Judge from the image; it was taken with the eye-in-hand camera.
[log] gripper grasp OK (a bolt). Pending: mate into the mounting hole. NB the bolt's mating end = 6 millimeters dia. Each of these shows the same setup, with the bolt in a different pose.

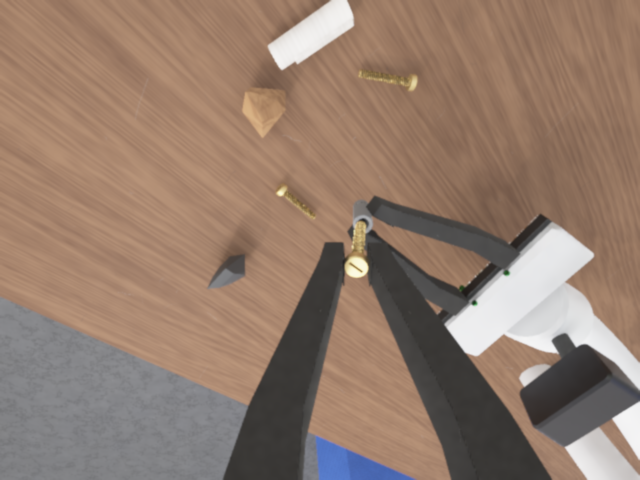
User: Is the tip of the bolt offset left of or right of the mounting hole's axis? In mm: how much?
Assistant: Left, 1.4 mm
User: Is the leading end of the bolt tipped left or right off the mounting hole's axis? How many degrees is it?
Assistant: Right, 5°
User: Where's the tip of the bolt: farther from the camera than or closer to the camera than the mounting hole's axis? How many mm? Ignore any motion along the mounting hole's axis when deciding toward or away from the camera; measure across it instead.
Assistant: Closer, 2.0 mm
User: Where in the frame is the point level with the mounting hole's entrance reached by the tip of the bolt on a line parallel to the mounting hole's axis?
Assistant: (360, 221)

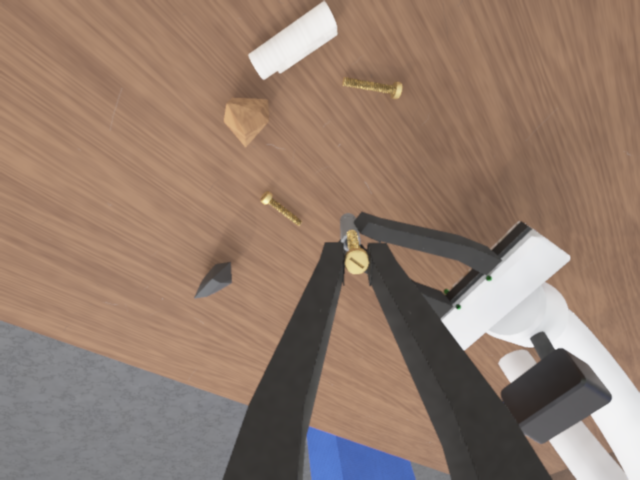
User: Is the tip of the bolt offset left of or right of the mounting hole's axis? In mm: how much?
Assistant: Right, 1.2 mm
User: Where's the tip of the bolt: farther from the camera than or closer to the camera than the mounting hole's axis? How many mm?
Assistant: Closer, 6.7 mm
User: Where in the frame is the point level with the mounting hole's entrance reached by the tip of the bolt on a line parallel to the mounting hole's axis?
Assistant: (351, 232)

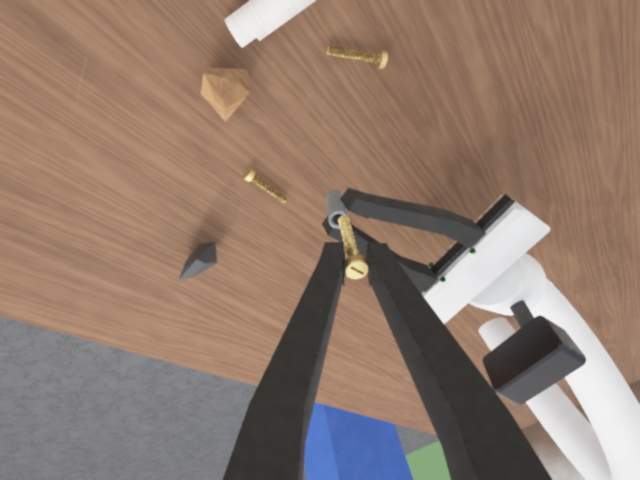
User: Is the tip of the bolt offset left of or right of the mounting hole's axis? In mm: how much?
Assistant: Right, 2.9 mm
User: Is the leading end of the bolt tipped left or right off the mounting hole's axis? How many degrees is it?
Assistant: Left, 2°
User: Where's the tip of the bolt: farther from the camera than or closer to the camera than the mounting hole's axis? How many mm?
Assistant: Closer, 3.0 mm
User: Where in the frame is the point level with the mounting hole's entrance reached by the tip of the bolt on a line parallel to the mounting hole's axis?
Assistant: (342, 214)
